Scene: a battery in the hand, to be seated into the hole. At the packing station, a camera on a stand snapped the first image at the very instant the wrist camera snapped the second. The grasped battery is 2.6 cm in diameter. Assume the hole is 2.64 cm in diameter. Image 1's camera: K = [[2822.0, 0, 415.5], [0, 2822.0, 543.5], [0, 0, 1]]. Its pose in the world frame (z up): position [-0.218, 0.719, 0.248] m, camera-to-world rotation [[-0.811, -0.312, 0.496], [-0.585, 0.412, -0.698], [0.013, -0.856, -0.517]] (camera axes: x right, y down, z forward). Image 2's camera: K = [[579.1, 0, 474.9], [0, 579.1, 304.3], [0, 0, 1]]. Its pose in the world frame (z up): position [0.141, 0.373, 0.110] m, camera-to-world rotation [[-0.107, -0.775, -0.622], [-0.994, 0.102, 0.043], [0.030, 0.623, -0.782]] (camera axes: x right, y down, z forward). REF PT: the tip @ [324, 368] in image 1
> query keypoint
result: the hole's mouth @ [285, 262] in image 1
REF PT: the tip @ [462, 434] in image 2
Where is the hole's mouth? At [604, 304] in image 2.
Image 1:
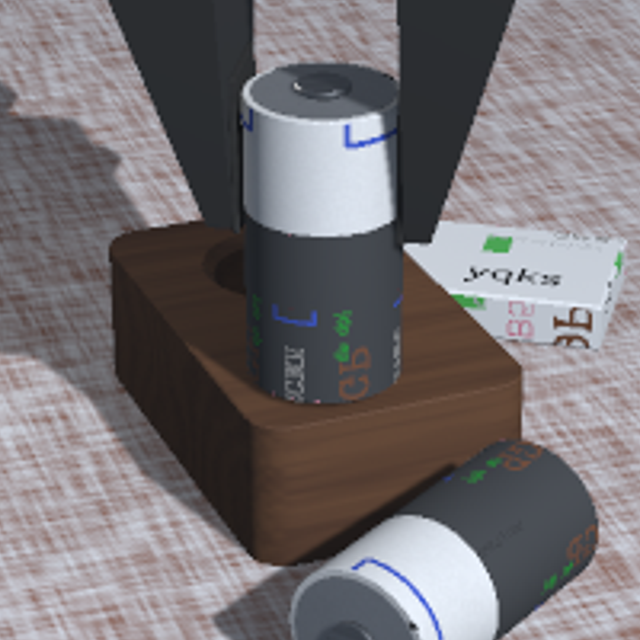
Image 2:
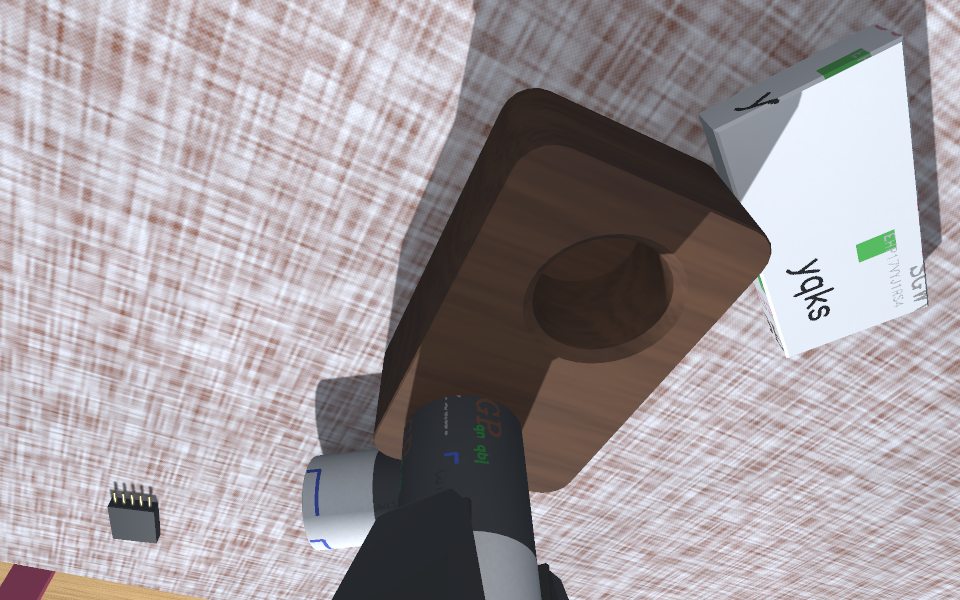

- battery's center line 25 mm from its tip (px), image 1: [323, 233]
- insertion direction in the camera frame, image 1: [-0.01, 0.86, 0.52]
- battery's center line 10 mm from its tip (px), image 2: [463, 472]
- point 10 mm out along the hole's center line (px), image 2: [616, 340]
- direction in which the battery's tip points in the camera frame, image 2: [-0.03, -0.62, 0.78]
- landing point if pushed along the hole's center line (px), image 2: [462, 430]
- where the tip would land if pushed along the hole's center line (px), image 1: [324, 374]
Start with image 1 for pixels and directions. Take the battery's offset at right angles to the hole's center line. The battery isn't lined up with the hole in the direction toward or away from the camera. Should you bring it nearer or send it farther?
Farther
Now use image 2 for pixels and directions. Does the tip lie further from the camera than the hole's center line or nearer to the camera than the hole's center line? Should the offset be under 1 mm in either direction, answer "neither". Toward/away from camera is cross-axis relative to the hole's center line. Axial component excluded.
further
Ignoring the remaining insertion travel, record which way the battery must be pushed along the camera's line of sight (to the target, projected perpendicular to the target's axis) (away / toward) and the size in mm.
Toward, 30.6 mm
